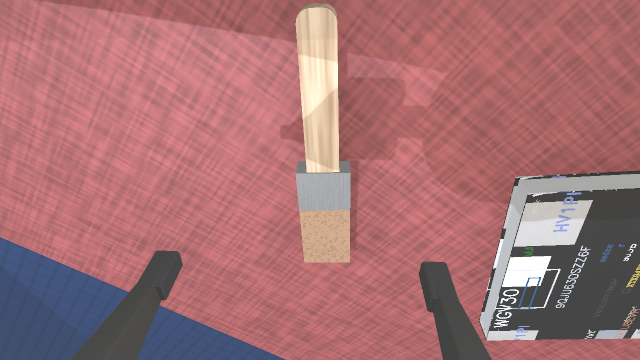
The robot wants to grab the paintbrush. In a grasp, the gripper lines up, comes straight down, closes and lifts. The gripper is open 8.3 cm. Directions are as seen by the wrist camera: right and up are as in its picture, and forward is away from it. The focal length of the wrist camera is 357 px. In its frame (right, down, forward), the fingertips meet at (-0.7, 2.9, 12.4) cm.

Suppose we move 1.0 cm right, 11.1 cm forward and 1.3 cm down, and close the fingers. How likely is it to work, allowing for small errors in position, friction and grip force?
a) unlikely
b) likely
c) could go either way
b
